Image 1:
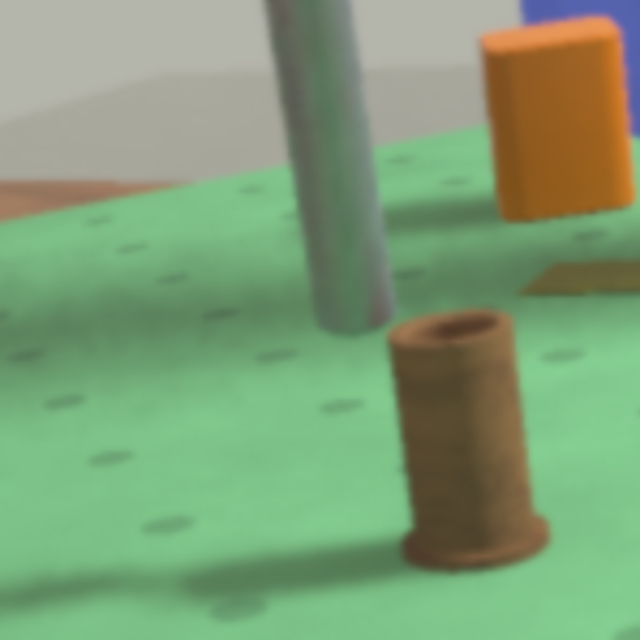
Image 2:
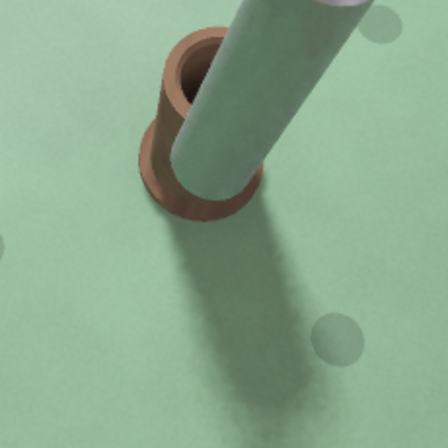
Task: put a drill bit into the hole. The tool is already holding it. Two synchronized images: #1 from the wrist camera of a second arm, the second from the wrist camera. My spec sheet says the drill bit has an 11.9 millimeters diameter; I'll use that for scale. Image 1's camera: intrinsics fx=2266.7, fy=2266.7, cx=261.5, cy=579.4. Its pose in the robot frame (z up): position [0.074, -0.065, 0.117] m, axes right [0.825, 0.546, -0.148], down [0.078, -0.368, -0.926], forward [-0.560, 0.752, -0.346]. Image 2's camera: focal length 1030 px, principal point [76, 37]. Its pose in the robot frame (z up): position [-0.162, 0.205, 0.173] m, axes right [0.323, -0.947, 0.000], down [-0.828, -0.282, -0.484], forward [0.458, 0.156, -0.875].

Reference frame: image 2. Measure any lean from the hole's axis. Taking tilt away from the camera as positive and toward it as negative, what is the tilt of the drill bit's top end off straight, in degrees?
+3°
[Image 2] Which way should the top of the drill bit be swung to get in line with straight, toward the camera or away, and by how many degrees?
Toward the camera, 3°
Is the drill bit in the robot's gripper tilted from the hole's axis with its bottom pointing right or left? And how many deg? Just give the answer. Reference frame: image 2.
left, 6°
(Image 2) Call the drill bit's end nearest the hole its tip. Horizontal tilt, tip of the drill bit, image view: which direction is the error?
Left
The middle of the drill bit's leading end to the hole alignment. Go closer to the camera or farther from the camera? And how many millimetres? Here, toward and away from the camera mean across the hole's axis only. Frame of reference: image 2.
farther, 14.4 mm
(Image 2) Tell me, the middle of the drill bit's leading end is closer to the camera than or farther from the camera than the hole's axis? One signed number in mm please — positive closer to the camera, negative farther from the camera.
14.4
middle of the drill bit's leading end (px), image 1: [357, 324]
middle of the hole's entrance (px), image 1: [449, 327]
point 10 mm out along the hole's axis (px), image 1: [440, 259]
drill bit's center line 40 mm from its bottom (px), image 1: [315, 55]
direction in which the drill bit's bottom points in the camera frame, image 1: [0.16, 0.88, 0.45]
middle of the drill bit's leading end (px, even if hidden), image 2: [209, 164]
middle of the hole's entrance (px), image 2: [223, 78]
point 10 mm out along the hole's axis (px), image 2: [231, 47]
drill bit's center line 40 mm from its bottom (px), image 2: [290, 24]
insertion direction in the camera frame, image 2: [0.00, 0.48, 0.88]
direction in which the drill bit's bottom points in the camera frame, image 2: [-0.11, 0.49, 0.86]
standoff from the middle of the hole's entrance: 0.7 mm
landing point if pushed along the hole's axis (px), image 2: [209, 165]
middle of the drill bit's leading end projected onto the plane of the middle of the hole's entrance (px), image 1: [358, 329]
